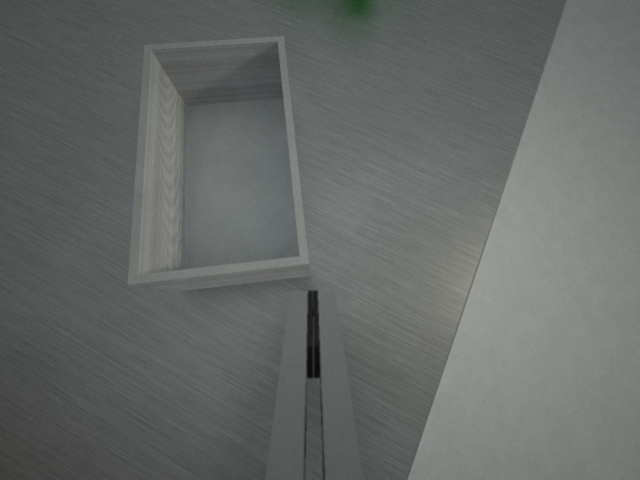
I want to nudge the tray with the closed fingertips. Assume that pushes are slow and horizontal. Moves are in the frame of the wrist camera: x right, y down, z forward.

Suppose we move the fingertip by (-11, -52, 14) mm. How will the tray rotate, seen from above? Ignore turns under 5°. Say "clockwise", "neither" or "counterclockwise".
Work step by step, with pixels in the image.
The push goes from (312, 304) to (292, 196).
In the image, it goes mostly up.
The center of mass is at (233, 170). Projected to the push's height, it's at (220, 146).
The push's line passes right of the center of mass.
Pushing up, right of the center of mass, turns it counterclockwise.
Answer: counterclockwise

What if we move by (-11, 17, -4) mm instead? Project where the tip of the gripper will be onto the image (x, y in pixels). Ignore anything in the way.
(288, 346)

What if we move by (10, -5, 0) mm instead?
(334, 293)
